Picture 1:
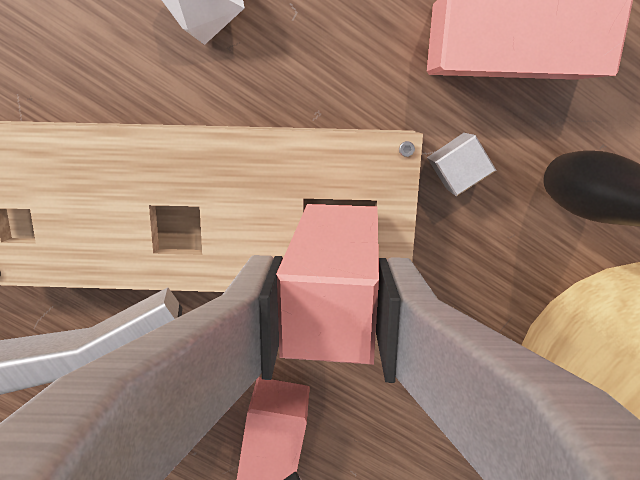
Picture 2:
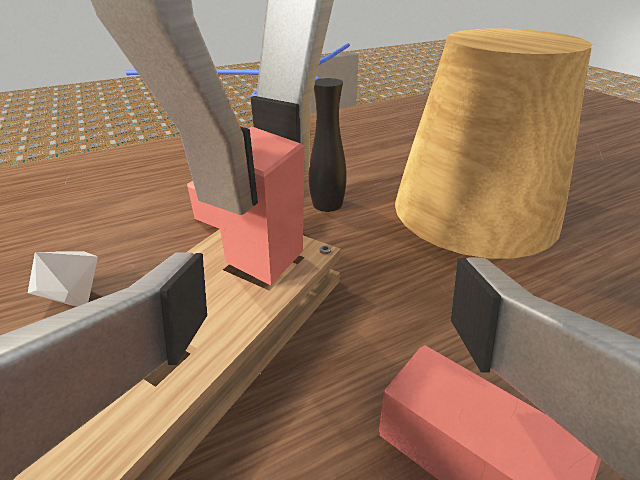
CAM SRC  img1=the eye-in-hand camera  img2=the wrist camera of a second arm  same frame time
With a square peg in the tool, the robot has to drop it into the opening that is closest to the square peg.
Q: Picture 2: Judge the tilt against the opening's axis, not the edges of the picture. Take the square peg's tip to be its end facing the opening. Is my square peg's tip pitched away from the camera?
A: Yes.

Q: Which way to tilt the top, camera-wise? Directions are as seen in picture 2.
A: Away from the camera.

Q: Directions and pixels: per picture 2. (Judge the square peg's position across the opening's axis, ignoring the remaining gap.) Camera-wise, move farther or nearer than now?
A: Nearer

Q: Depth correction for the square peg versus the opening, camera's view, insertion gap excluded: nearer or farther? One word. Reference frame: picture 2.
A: nearer

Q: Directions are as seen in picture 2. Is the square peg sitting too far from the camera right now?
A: Yes

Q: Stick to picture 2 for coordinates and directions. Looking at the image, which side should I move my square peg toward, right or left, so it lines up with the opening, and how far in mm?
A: Left, 0.6 mm

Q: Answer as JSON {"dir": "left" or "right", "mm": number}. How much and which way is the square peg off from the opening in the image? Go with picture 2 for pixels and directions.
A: {"dir": "right", "mm": 0.6}

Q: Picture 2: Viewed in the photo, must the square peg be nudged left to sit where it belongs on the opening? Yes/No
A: Yes
